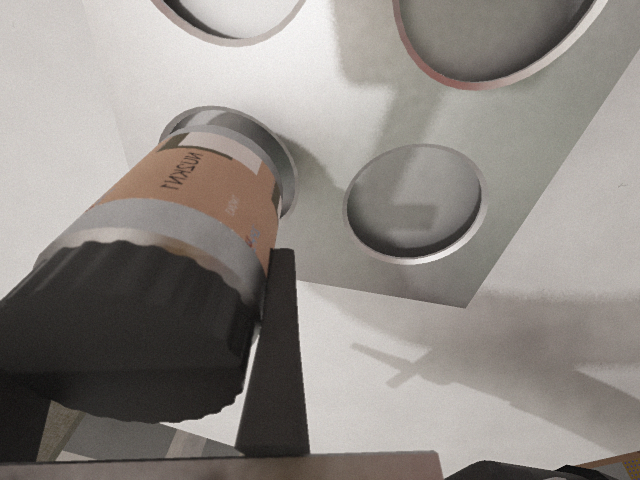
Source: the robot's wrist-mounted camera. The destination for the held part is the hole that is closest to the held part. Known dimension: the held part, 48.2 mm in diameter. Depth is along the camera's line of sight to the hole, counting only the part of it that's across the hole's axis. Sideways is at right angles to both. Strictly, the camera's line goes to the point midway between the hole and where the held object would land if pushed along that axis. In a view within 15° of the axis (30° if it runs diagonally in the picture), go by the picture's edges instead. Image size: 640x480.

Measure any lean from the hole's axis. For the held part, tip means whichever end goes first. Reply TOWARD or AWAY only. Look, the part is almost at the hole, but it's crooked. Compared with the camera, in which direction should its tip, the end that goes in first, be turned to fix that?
TOWARD

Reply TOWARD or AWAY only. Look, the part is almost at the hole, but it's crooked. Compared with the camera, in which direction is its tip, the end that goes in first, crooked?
AWAY

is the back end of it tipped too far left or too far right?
right

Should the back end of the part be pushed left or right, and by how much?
Left, 4°

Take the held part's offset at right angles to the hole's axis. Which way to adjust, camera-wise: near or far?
Far.

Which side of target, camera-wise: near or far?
Near.
